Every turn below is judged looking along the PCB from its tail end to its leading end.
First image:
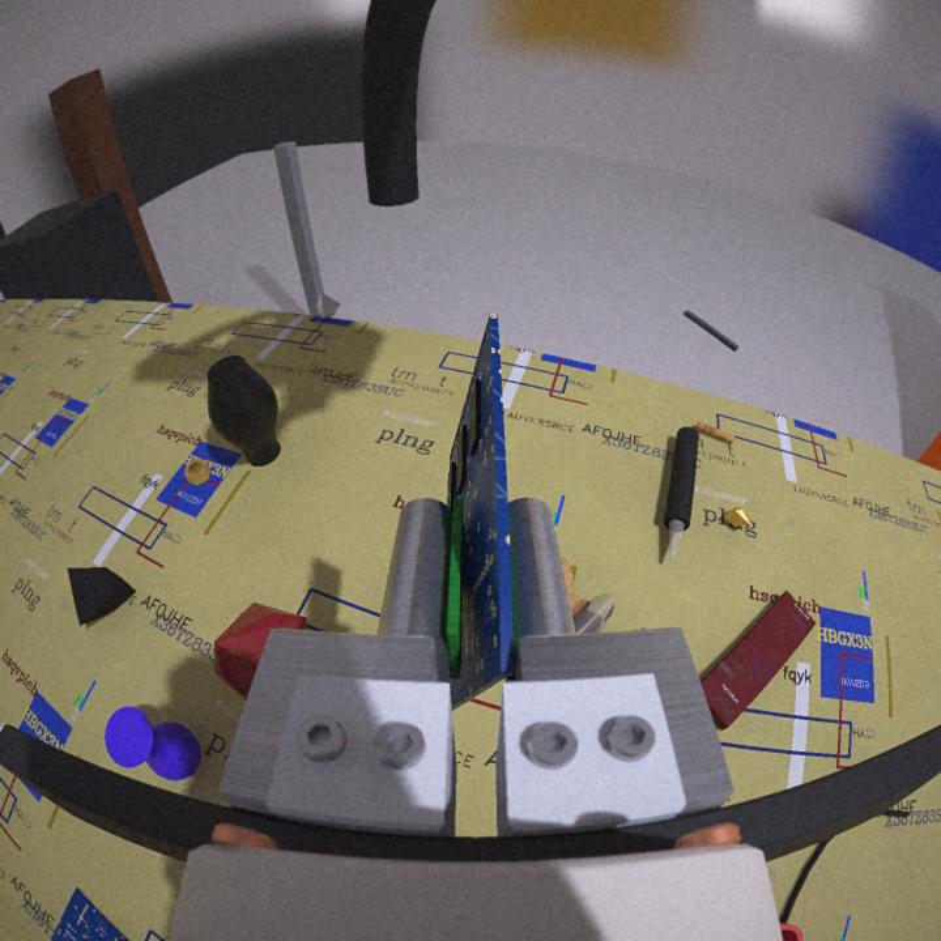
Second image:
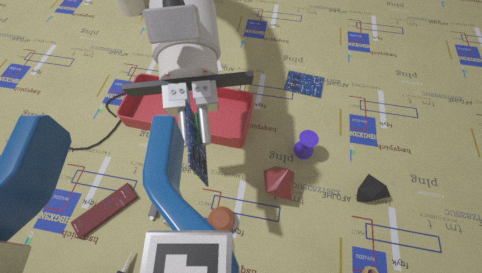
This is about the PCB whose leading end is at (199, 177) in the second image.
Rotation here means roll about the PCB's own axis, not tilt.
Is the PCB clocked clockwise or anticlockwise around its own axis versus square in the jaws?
clockwise
